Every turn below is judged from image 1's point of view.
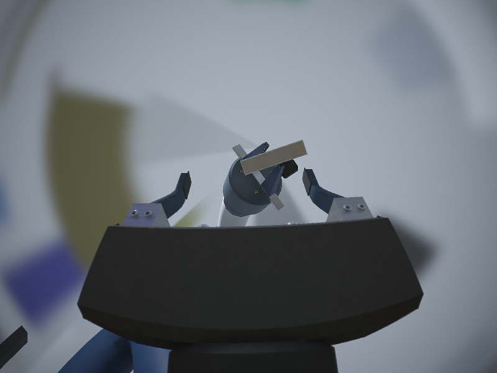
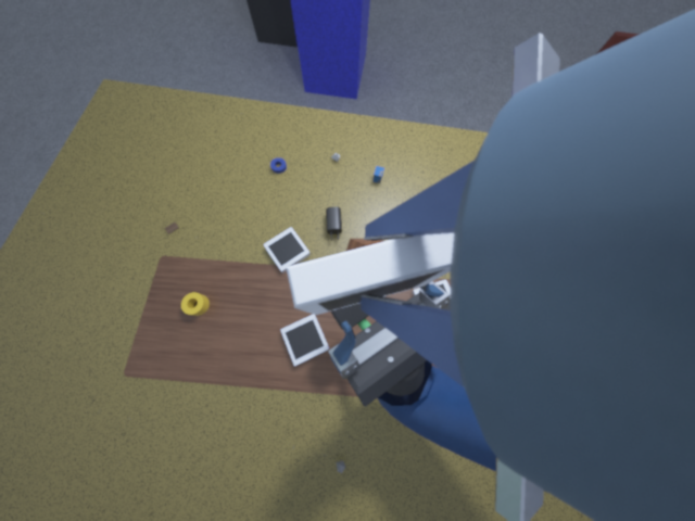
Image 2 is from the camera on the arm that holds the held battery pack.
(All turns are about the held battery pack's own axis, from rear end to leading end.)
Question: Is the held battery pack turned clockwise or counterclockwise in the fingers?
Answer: Clockwise
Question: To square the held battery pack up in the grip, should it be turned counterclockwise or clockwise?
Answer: Counterclockwise
